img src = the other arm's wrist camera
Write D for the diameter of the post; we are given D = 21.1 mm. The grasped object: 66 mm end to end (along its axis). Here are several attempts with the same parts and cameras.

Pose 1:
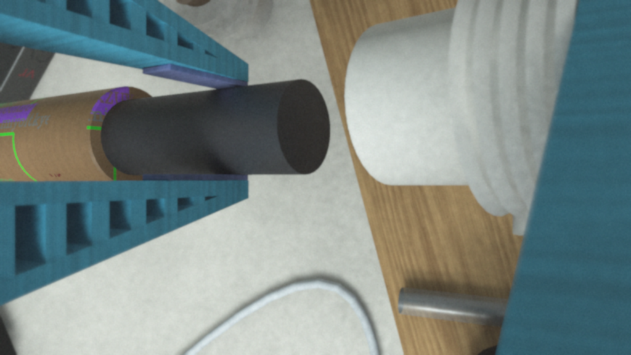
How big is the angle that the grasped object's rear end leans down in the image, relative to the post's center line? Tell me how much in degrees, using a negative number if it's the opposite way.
-1
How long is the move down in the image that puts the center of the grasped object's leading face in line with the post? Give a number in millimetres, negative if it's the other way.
3.3
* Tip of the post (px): (305, 127)
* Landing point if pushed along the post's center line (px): (309, 111)
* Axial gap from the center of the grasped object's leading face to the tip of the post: 19.7 mm

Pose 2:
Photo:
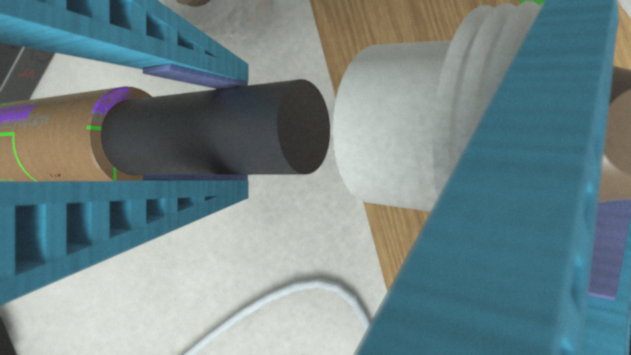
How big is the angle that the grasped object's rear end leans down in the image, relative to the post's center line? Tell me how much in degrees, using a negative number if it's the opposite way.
5
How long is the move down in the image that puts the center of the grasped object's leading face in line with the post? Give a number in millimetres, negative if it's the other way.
-0.5
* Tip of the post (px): (305, 127)
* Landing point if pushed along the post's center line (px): (310, 128)
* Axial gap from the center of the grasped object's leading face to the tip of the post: 16.7 mm

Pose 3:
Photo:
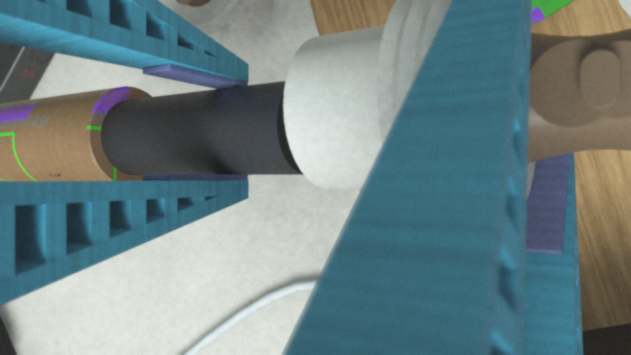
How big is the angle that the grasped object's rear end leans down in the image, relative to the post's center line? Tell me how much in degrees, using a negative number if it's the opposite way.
0
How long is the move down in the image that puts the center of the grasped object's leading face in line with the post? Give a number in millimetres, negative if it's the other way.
2.6
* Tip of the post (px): (305, 127)
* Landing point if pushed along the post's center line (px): (306, 115)
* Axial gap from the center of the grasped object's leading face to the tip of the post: 5.5 mm

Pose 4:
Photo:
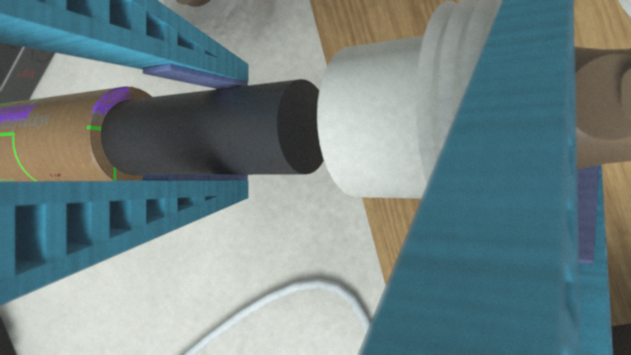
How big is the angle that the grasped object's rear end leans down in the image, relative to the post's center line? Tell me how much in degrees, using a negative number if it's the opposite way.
0
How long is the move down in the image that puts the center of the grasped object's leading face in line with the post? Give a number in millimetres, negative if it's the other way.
0.3
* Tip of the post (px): (305, 127)
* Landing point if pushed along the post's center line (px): (317, 125)
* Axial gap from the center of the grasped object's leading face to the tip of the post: 10.4 mm

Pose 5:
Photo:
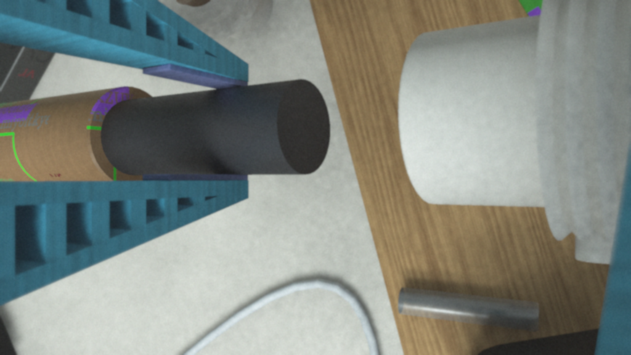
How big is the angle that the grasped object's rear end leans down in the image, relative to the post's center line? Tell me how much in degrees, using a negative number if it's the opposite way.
0
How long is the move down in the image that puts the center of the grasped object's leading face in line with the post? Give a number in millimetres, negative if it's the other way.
0.0
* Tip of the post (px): (305, 127)
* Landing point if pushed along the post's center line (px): (305, 127)
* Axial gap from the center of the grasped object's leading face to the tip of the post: 29.6 mm

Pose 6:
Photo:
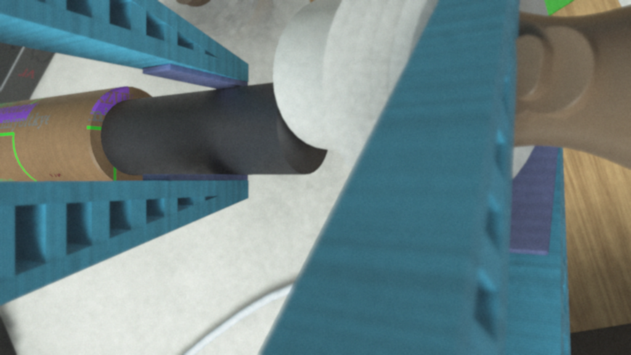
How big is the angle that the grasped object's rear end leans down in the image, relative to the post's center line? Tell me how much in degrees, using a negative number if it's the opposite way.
7
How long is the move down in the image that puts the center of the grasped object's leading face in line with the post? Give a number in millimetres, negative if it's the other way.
10.7
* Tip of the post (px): (305, 127)
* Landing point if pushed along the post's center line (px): (311, 78)
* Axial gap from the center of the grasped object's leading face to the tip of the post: 5.9 mm
